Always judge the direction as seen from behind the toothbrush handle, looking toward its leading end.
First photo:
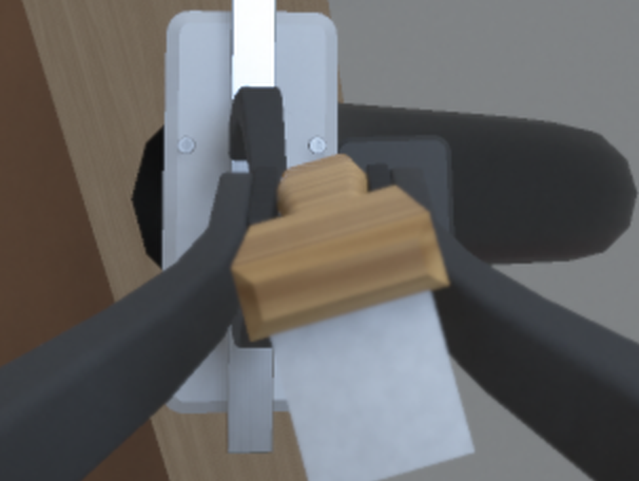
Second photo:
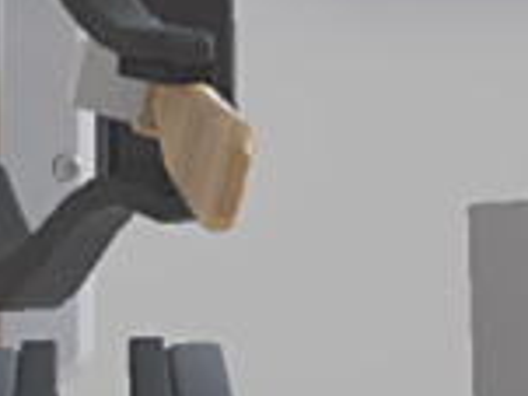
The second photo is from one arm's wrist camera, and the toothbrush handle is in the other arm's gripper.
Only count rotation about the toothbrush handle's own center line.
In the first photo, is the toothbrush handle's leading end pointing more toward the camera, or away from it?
away

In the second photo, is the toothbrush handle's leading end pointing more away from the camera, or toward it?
toward

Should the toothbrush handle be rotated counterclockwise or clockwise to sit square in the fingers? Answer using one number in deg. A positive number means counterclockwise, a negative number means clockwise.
-13.9
